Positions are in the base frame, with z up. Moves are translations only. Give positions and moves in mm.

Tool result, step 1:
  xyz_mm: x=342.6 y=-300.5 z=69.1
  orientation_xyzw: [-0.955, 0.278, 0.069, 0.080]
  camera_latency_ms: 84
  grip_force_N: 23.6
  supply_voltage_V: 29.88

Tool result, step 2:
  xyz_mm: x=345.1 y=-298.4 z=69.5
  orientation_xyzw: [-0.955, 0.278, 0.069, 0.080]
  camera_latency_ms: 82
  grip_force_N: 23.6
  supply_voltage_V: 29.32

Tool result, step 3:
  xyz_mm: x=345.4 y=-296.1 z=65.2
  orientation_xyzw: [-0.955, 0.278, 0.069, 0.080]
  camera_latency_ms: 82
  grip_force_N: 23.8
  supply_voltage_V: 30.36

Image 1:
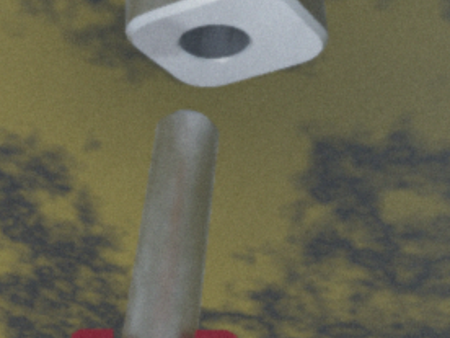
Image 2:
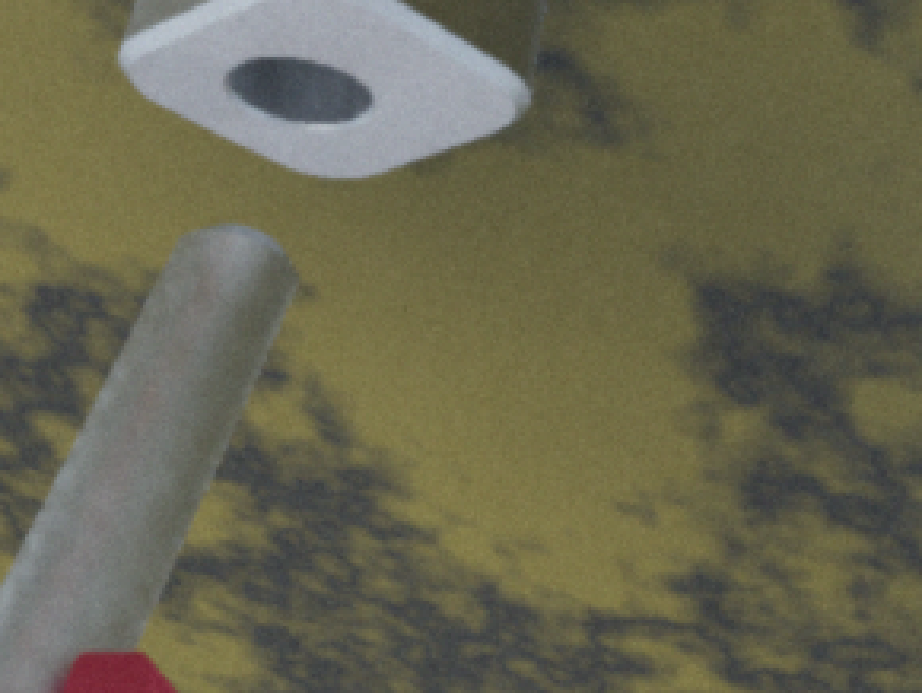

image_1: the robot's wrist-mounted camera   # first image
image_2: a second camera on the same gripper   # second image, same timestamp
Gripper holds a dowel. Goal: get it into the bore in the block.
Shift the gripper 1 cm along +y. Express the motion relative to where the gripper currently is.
x=0.0 y=10.0 z=0.0

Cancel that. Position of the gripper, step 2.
x=345.1 y=-298.4 z=69.5
